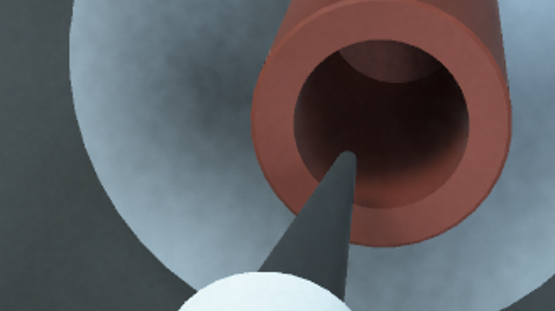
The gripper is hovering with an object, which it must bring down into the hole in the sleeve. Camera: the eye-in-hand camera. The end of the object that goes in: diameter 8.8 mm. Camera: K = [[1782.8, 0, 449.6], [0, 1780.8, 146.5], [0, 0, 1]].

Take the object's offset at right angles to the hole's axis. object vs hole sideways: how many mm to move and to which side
2 mm, right
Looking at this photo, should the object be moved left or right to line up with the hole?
It should be moved right.
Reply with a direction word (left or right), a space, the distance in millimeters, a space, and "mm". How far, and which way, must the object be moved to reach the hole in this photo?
right 2 mm
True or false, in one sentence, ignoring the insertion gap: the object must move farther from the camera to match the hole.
False, it must not move farther from the camera.
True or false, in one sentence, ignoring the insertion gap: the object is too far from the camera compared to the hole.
True, it is too far from the camera.
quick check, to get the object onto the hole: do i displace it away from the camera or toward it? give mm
toward the camera, 4 mm
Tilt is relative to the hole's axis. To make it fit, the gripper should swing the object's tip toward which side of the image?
Left
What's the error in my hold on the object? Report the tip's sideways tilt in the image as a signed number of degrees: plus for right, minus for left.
3°
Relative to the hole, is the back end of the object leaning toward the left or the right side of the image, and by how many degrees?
Toward the left side, 3 degrees
